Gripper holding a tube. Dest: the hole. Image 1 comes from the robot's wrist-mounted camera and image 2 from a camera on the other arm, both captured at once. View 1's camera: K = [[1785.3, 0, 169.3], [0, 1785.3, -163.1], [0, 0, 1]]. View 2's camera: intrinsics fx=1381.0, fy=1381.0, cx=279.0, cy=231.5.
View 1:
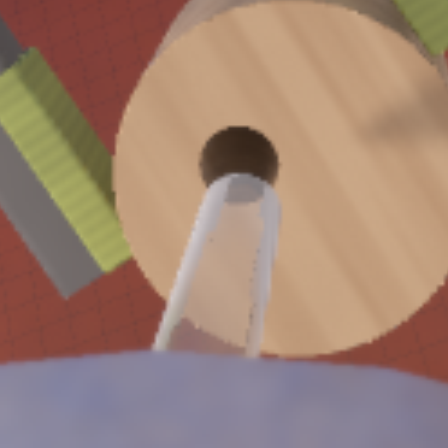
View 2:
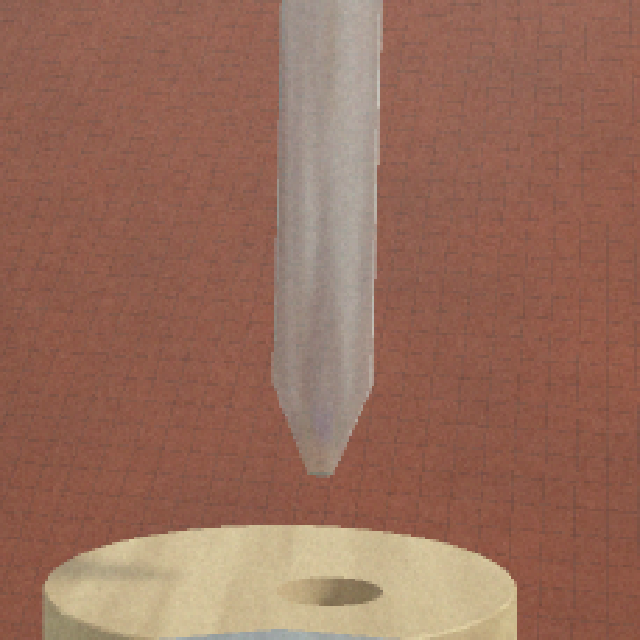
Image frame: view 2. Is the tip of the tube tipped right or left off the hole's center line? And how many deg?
Left, 1°

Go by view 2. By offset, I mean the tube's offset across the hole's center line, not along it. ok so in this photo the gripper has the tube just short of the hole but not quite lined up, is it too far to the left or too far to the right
too far to the left

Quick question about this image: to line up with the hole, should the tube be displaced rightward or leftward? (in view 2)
It should be displaced rightward.

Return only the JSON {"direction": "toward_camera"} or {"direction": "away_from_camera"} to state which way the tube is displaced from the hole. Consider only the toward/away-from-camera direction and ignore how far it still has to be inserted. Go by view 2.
{"direction": "away_from_camera"}

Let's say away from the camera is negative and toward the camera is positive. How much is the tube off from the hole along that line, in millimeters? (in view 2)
-1.5 mm
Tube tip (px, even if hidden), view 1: [246, 193]
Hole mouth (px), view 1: [239, 165]
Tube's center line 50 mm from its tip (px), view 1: [213, 325]
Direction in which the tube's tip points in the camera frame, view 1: [0.11, -0.08, 0.99]
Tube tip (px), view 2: [320, 473]
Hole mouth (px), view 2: [329, 591]
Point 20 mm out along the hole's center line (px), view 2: [329, 397]
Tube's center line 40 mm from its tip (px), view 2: [329, 89]
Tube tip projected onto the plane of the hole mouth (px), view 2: [320, 587]
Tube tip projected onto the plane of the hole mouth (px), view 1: [250, 171]
